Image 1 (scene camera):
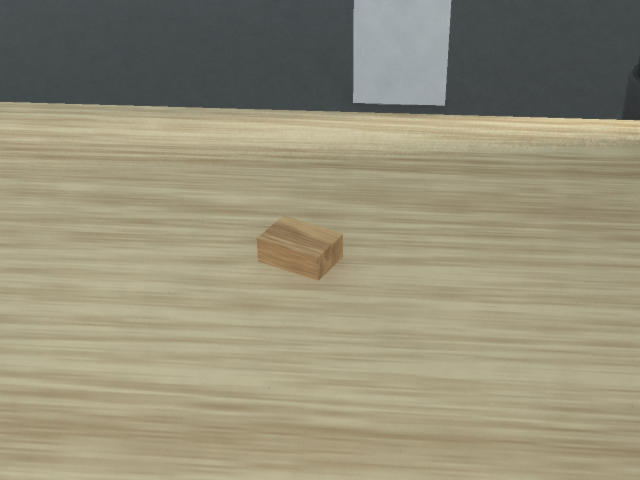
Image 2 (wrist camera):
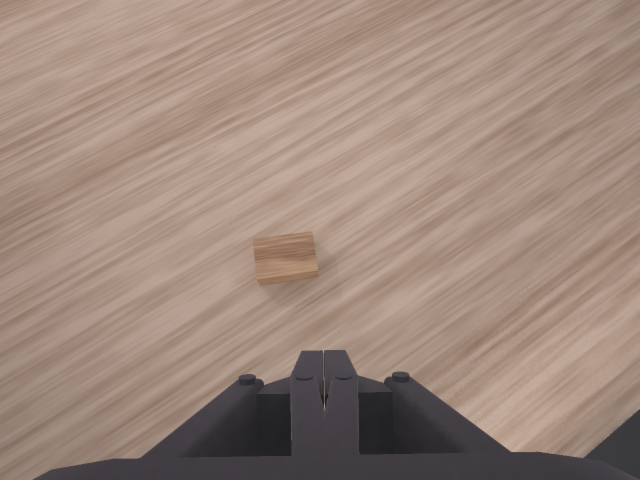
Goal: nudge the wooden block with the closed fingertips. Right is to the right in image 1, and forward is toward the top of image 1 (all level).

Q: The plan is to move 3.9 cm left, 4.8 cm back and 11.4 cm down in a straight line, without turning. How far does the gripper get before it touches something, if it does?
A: All the way
